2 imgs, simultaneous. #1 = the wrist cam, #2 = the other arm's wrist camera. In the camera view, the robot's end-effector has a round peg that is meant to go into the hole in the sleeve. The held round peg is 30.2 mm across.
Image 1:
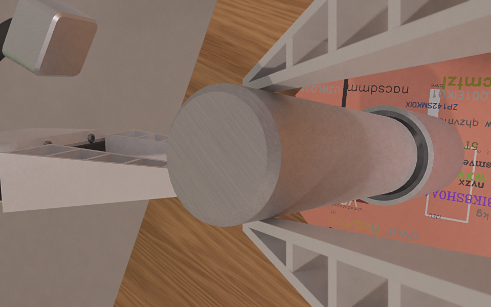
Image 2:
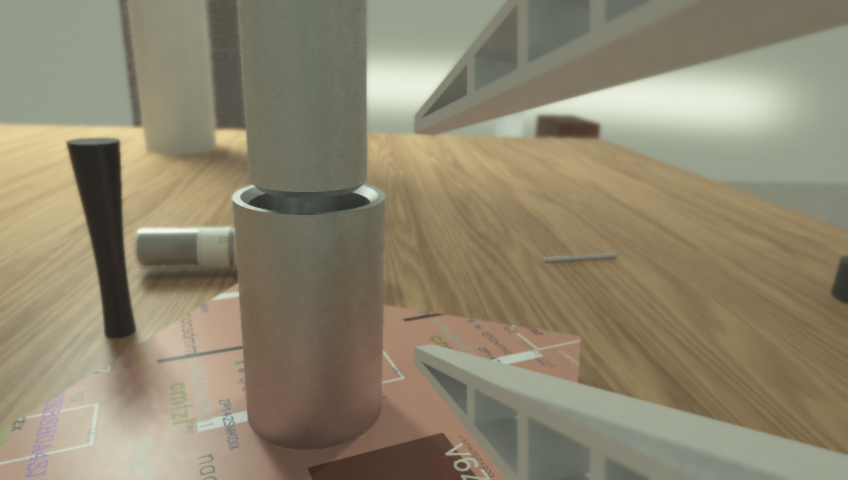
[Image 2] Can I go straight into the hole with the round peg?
Yes. It's lined up and straight, so guide it straight in.
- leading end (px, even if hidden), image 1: (378, 154)
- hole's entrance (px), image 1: (381, 155)
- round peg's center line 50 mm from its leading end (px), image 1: (324, 154)
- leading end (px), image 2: (309, 185)
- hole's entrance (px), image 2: (310, 194)
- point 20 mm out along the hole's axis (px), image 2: (308, 117)
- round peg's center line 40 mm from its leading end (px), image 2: (304, 23)
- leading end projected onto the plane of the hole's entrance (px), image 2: (309, 194)
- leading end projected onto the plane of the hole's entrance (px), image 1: (381, 154)
